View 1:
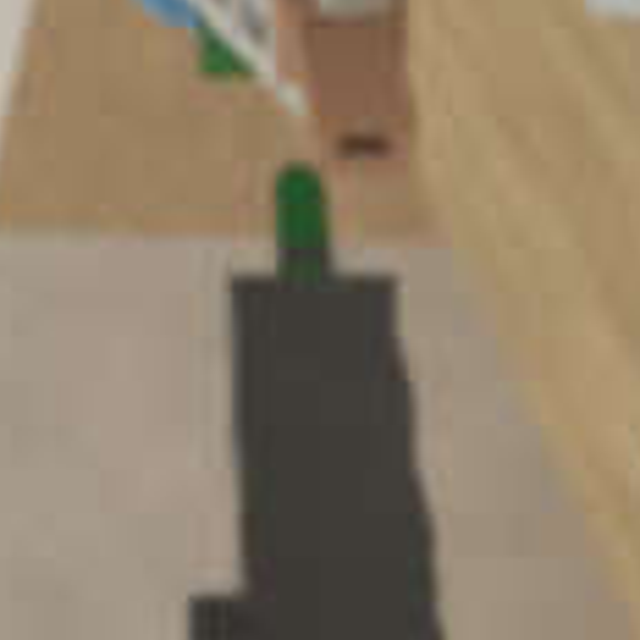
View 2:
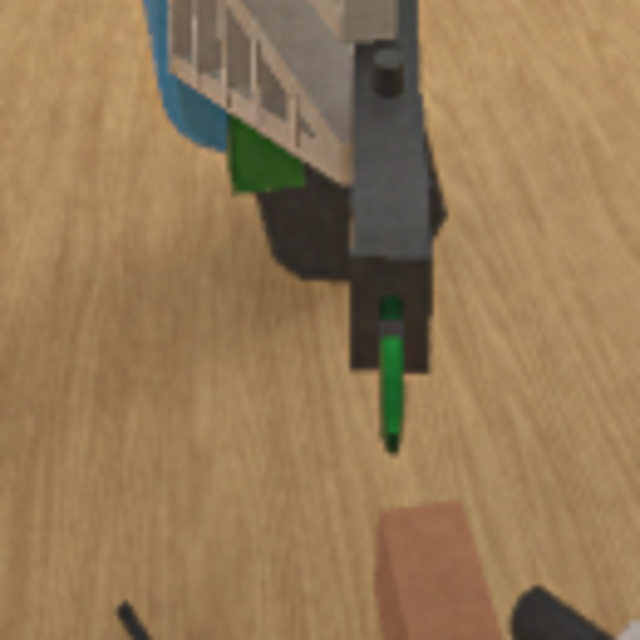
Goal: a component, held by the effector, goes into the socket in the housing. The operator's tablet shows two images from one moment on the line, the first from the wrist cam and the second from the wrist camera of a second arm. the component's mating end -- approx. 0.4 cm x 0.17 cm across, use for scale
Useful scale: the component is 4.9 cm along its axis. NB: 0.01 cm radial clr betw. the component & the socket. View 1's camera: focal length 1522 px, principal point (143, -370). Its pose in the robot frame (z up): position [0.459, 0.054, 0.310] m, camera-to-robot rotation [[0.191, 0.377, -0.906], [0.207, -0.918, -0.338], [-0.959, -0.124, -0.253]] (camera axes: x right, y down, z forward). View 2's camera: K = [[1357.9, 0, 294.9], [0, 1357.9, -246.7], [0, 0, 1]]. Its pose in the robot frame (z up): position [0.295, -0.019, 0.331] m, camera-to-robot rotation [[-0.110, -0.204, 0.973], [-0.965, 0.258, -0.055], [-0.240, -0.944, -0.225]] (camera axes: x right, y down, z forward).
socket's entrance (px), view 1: (365, 147)
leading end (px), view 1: (296, 167)
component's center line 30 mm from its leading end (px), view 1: (336, 599)
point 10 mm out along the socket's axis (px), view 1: (384, 241)
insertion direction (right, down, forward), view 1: [0.00, -0.35, 0.94]
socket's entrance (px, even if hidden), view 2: (417, 546)
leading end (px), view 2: (393, 443)
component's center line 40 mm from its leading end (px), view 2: (385, 78)
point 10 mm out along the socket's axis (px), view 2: (385, 422)
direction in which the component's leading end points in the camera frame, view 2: [-0.05, 0.40, -0.92]
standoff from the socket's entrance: 3 mm
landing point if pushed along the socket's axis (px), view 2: (404, 489)
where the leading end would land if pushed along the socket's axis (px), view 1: (292, 136)

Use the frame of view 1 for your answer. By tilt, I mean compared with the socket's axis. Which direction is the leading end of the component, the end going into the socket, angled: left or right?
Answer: right

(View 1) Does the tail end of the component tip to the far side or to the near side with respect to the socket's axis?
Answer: far side

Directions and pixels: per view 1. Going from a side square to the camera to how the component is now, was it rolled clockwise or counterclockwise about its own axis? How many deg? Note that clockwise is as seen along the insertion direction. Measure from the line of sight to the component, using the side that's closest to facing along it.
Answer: Hard to tell from this view: somewhere between 10° clockwise and 20° counterclockwise. I'd look again from closer, or from another side.

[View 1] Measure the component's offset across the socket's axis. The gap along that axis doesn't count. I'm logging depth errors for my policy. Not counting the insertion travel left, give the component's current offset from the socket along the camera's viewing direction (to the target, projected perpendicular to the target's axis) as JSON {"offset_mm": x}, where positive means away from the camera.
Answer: {"offset_mm": -2}

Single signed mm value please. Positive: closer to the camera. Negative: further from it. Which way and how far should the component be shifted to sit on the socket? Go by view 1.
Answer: -2
